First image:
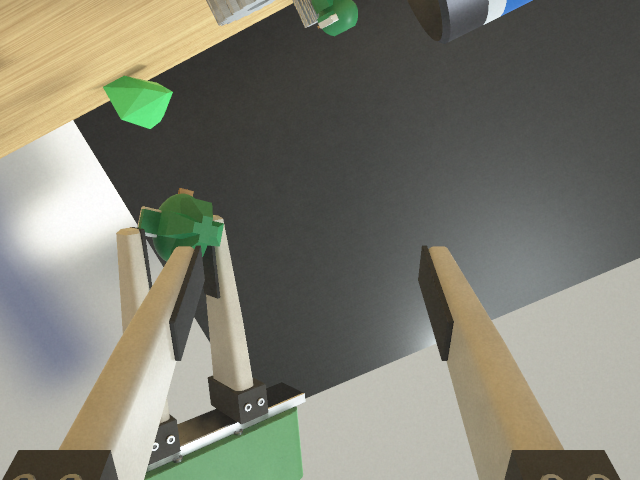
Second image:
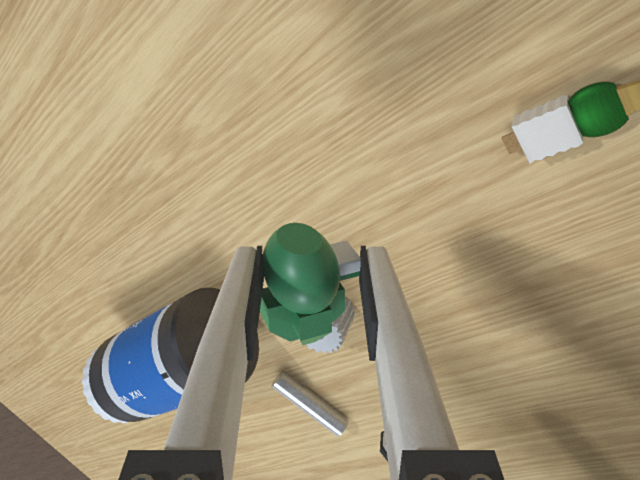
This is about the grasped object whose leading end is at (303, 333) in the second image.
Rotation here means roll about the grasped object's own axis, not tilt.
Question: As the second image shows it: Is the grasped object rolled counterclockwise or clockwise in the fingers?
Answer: counterclockwise

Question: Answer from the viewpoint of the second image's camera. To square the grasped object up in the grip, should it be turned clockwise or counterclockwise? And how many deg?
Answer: 21 deg clockwise

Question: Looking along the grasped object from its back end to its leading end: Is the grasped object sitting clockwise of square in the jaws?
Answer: no
